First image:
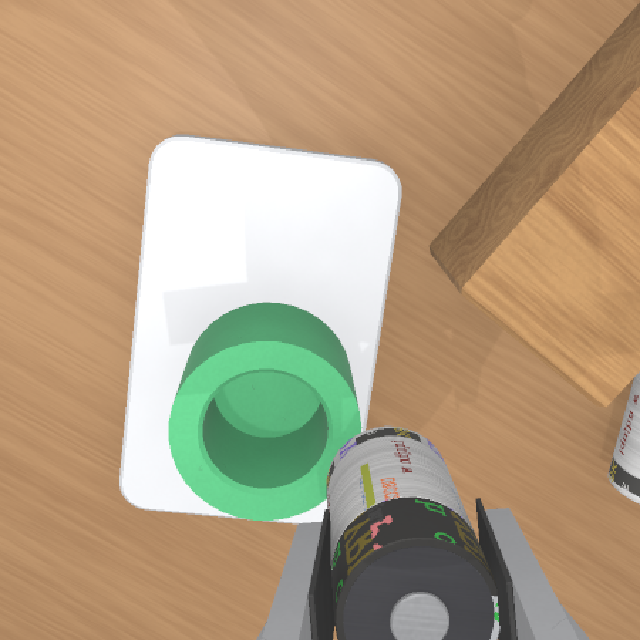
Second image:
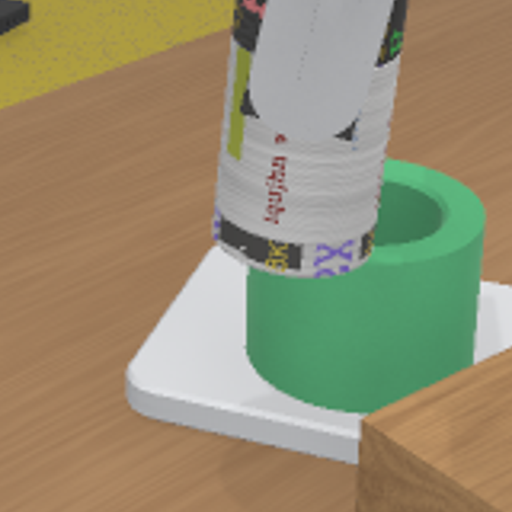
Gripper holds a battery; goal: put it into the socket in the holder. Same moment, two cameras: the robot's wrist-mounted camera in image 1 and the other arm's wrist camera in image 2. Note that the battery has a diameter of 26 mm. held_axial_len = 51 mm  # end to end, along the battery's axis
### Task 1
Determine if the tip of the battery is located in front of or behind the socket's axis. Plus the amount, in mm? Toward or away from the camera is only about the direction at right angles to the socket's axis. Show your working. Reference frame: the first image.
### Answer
The first image: tip at (387, 484), socket at (265, 433)
The second image: tip at (291, 239), socket at (365, 206)
Let g be the gap along the axis, d the offset away from the first image's camera, and s the offset to the right in the first image
s ≈ 24.7 mm
In the first image it looks 9.6 mm out along the axis: 0.41 g + 0.9 d - 0.14 s = 9.6
In the second image it looks -6.1 mm out along the axis: 0.89 g - 0.01 d - 0.45 s = -6.1
Solving: g = 5.8 mm, d = 11.9 mm
Answer: 11.9 mm behind
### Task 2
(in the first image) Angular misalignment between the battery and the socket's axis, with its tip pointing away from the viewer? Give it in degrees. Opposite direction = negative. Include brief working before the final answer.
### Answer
If it were straight, the battery would be seen about 28° from end-on
It's seen about 24° from end-on
Its rear end leans 28 - 24 = 4° toward the viewer, so its tip points away from the viewer
Answer: 4
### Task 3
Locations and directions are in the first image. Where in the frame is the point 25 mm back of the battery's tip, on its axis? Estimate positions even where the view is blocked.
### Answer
(400, 540)
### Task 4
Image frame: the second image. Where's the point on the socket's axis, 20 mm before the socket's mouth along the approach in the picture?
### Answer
(371, 102)
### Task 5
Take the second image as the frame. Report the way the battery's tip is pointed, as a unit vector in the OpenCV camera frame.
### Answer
[-0.06, 0.92, 0.38]
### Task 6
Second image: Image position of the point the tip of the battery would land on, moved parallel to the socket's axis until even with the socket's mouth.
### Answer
(290, 270)
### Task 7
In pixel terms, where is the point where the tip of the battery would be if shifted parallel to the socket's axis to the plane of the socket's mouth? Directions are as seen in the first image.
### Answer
(384, 471)
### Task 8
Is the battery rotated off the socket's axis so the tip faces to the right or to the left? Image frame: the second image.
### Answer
Left
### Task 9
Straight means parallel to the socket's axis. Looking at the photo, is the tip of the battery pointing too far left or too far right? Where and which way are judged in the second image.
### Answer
It's pointing too far left.
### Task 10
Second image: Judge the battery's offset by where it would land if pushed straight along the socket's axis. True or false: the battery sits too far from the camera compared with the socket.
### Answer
False
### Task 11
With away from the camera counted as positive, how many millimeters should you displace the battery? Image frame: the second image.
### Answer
24.6 mm
